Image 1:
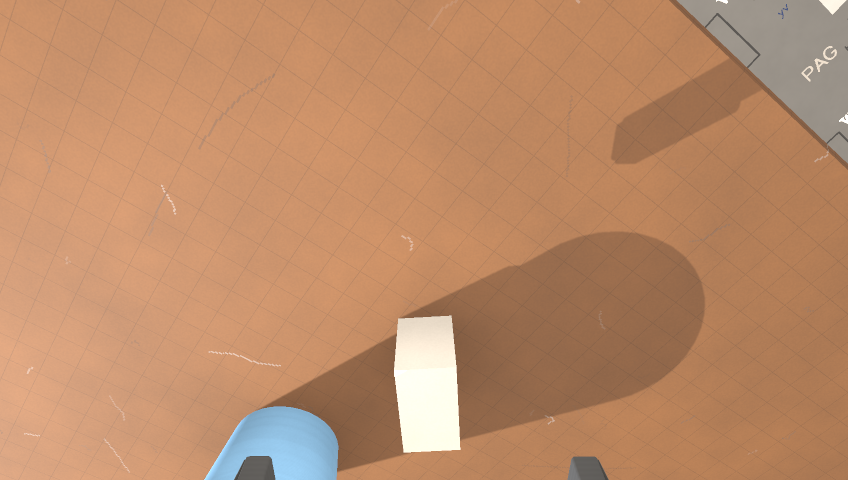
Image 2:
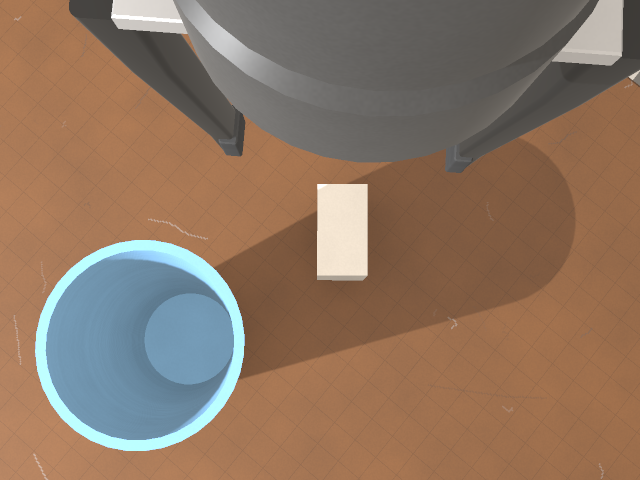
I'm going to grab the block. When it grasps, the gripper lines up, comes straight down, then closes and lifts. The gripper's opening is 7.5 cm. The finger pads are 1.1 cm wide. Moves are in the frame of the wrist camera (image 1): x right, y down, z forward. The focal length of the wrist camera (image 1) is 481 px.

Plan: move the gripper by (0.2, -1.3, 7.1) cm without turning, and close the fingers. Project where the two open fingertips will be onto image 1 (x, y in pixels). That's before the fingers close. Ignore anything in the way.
(334, 356) and (520, 356)

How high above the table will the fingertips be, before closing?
0.7 cm

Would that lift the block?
Yes.

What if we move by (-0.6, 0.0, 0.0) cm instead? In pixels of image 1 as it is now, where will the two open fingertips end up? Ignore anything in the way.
(252, 473) and (544, 473)

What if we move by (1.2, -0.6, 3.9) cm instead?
(348, 400) and (569, 400)

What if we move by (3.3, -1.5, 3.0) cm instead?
(408, 382) and (642, 382)
